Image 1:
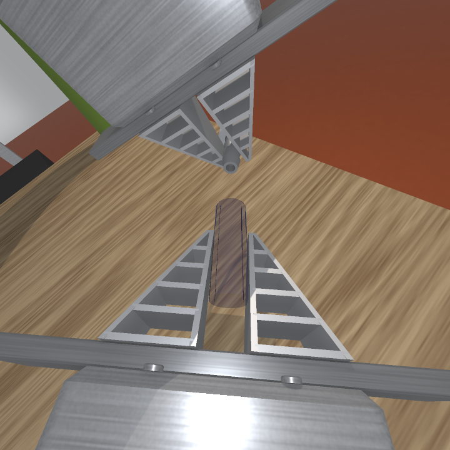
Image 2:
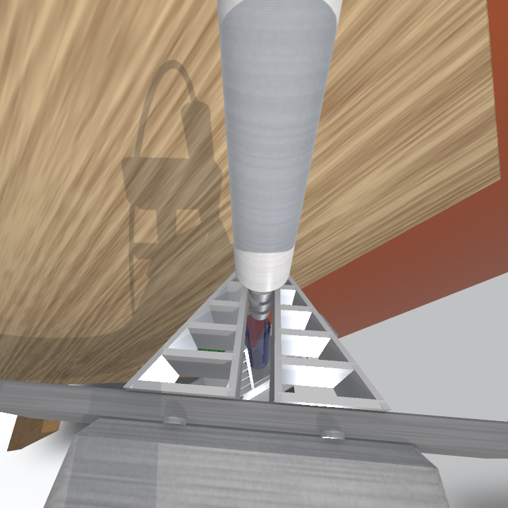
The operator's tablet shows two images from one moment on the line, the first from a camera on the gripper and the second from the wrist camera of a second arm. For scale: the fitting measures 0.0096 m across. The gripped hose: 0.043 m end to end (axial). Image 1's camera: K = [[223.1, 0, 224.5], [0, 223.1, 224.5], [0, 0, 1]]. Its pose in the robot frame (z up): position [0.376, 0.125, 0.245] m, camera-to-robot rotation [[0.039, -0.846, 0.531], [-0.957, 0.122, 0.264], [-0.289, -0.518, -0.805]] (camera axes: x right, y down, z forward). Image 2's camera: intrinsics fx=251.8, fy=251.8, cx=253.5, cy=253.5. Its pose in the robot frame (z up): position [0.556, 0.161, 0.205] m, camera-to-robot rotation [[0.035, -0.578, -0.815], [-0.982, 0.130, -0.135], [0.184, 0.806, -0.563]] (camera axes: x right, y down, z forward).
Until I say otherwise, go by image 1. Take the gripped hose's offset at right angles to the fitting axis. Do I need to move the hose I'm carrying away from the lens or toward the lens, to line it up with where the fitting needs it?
I need to move it toward the lens.
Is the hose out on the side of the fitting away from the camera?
Yes
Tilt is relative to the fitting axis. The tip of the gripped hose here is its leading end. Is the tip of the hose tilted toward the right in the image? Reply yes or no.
no
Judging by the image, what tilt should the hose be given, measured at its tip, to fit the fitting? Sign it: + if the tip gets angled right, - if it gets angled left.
2.3°
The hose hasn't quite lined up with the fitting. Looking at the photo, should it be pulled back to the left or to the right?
It should be pulled back to the left.
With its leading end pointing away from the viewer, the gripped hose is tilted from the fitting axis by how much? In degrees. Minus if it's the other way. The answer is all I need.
0.6
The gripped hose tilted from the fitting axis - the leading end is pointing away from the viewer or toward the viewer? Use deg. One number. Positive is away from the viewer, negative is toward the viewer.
0.6
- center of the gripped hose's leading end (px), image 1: (230, 208)
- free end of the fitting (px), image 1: (230, 167)
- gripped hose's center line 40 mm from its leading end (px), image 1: (229, 292)
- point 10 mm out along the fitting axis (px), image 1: (229, 180)
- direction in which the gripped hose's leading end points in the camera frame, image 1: [0.03, -0.78, 0.63]
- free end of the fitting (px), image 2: (259, 311)
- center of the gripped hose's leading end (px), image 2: (256, 325)
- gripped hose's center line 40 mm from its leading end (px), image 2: (257, 355)
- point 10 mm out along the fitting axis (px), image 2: (259, 323)
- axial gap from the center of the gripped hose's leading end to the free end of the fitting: 23.3 mm
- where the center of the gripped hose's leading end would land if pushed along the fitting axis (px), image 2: (257, 300)
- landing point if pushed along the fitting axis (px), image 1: (233, 175)
